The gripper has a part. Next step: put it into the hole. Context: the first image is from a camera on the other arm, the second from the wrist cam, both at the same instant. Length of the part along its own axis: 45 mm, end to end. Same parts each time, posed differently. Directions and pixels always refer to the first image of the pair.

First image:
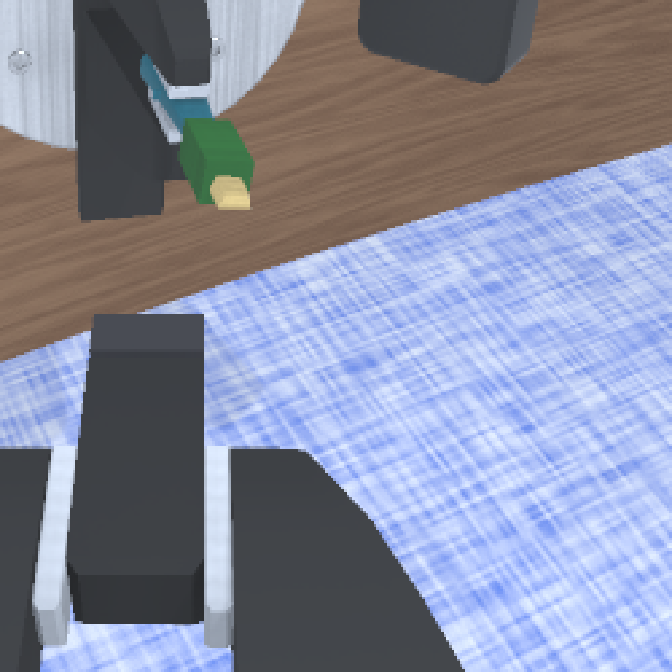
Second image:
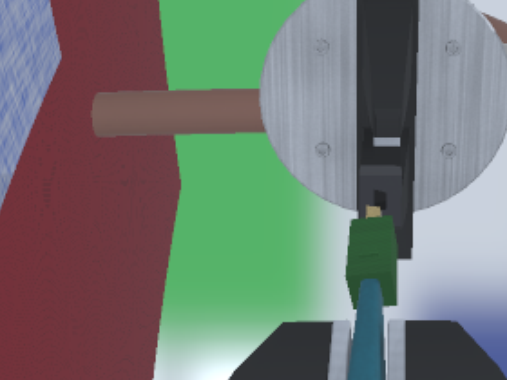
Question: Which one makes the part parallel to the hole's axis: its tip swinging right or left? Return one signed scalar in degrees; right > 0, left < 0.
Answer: -13
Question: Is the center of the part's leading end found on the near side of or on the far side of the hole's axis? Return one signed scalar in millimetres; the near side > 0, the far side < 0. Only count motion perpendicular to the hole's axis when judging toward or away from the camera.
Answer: -1
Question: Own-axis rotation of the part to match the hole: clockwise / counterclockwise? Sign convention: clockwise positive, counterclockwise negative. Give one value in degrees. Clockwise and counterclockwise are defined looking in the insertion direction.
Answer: 9
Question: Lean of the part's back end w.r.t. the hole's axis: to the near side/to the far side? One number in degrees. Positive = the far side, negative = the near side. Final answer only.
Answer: 1
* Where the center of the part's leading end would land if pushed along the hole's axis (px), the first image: (242, 352)
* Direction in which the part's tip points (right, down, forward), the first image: [0.24, 0.68, -0.69]

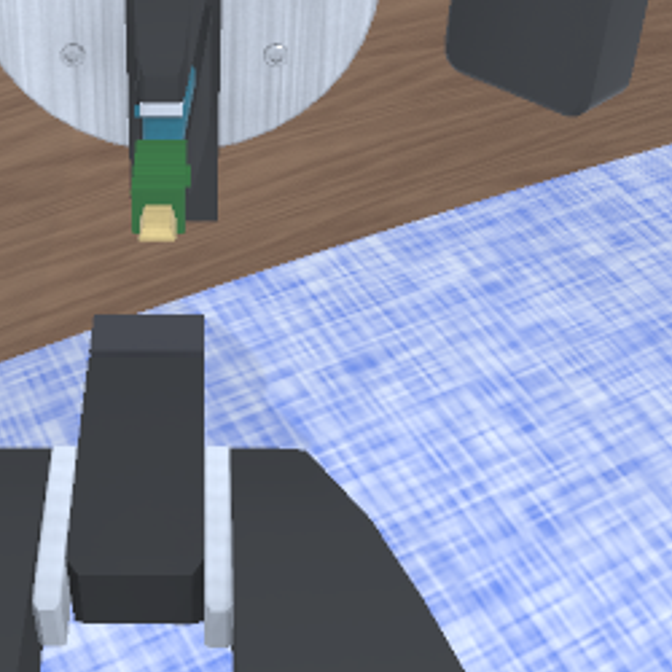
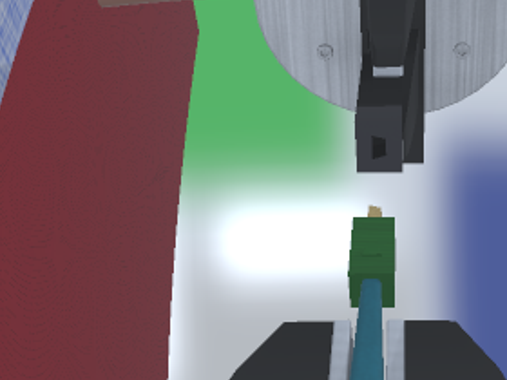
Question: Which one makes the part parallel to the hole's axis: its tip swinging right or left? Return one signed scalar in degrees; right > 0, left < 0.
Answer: 0
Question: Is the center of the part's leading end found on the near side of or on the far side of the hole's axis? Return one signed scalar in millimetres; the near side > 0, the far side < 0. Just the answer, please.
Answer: 0
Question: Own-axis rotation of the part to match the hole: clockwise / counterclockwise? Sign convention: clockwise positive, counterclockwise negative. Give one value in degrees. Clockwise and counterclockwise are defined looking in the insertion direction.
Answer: 0
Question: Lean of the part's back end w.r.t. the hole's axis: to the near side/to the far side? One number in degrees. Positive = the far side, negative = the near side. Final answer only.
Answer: 0
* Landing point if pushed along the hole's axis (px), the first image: (149, 346)
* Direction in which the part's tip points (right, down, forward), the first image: [0.02, 0.71, -0.71]
